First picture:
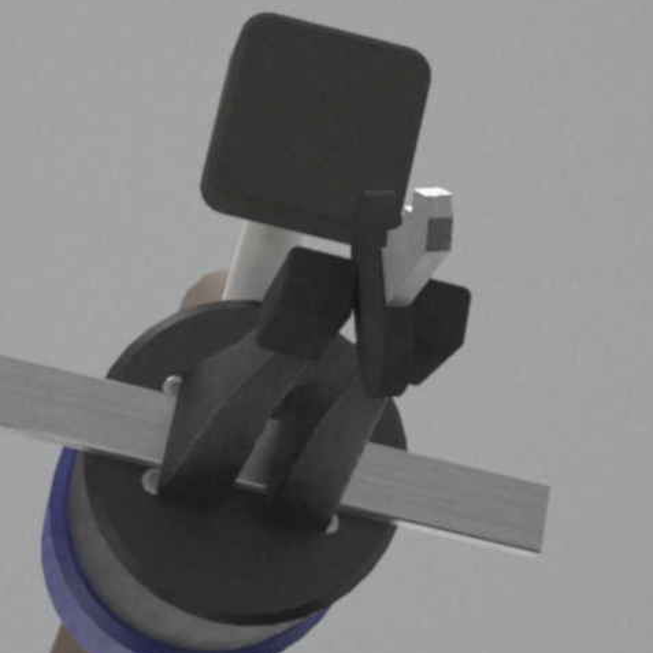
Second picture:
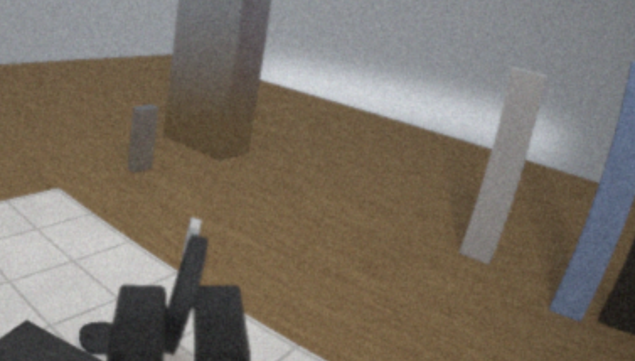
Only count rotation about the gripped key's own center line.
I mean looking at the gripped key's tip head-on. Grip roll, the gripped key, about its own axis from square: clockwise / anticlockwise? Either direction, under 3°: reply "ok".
anticlockwise
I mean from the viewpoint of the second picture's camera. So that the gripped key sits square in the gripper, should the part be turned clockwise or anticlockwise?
anticlockwise
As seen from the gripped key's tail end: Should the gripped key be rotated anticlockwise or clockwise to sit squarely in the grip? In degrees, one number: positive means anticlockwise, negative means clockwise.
16
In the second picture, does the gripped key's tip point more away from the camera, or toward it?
away
